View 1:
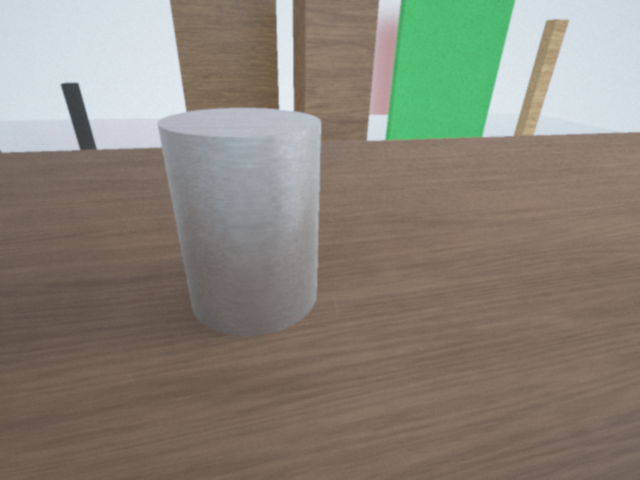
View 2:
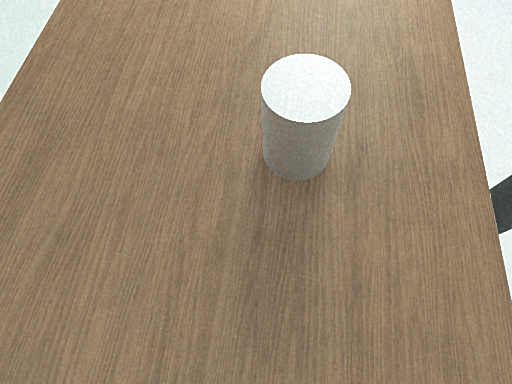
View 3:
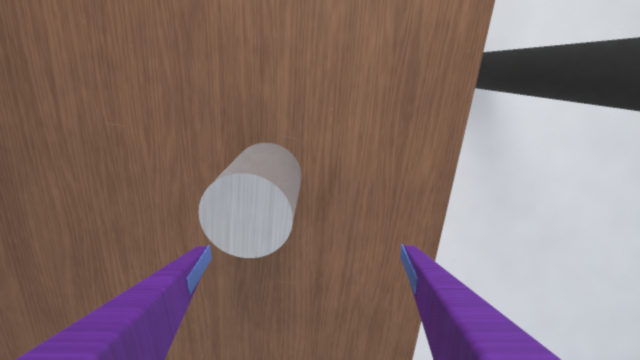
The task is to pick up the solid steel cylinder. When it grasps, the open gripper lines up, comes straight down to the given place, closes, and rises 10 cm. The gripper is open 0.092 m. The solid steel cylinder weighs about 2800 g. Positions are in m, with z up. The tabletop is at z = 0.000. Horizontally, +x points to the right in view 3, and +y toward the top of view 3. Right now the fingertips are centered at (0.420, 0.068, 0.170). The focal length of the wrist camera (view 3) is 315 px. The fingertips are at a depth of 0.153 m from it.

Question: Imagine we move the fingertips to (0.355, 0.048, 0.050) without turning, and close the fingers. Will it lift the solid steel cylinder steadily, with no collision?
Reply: No.

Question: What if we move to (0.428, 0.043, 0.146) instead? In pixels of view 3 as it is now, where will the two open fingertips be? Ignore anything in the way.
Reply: (243, 265) and (400, 265)

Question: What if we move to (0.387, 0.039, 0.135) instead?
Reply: (183, 261) and (330, 260)

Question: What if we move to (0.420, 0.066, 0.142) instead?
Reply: (227, 227) and (389, 226)

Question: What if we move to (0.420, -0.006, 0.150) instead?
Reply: (235, 335) and (382, 336)

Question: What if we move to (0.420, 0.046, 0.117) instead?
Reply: (241, 235) and (379, 235)

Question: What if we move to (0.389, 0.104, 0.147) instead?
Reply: (159, 166) and (335, 165)

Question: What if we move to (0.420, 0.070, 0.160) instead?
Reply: (217, 237) and (396, 236)

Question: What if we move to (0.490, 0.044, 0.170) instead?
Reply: (352, 292) and (534, 292)
